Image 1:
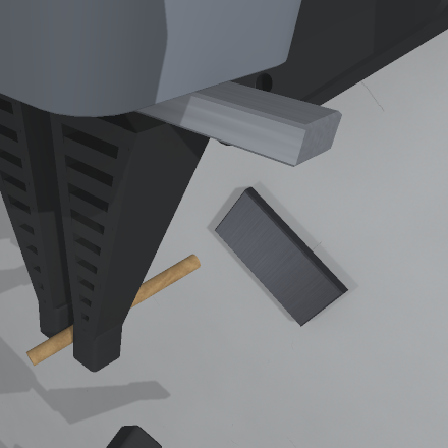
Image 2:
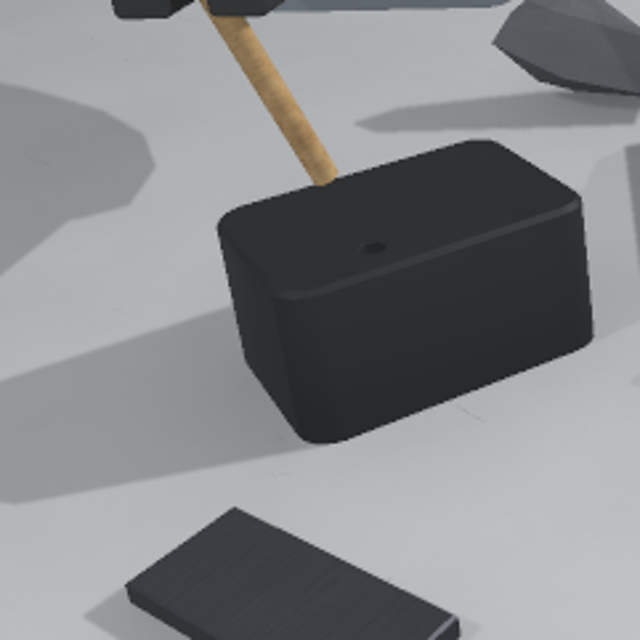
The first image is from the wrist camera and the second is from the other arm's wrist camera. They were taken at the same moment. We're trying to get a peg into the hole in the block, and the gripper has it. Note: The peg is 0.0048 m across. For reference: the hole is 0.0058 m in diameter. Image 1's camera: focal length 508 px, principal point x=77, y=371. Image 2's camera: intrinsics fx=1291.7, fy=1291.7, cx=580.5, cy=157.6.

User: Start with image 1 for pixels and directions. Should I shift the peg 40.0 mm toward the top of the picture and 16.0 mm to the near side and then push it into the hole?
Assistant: No. Tilt the peg's rear end 5.0° toward the top of the picture and 20.2° to the near side, pivoting on its tip. Then make that move, and guide it straight in.
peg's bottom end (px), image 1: x=195, y=260
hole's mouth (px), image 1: x=263, y=84
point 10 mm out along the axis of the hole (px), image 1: x=243, y=91
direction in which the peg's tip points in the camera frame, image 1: [0.85, -0.51, 0.13]
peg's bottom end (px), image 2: x=326, y=176
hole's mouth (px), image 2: x=372, y=247
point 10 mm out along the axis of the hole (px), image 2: x=365, y=206
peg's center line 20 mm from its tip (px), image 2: x=271, y=88
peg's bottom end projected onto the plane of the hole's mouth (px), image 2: x=356, y=351
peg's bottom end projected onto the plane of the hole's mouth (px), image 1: x=261, y=224

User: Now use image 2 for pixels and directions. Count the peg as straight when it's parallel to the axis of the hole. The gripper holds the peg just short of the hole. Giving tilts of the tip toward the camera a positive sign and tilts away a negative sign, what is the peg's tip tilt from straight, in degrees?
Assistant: -9.8°

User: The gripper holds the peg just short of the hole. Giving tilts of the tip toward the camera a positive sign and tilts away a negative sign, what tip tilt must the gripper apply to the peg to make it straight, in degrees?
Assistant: +9.8°
